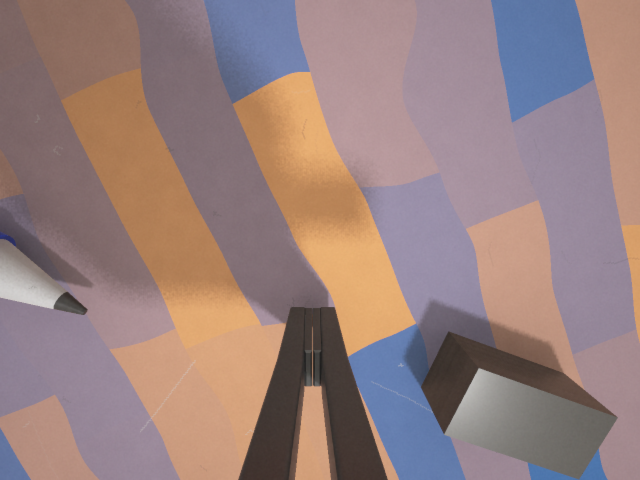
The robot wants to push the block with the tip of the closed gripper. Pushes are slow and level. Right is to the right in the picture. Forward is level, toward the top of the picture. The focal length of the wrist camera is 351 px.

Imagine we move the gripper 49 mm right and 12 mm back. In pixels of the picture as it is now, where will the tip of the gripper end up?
(467, 356)

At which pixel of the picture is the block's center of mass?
(509, 400)

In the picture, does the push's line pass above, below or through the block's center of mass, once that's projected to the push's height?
Above it

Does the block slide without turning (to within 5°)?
No
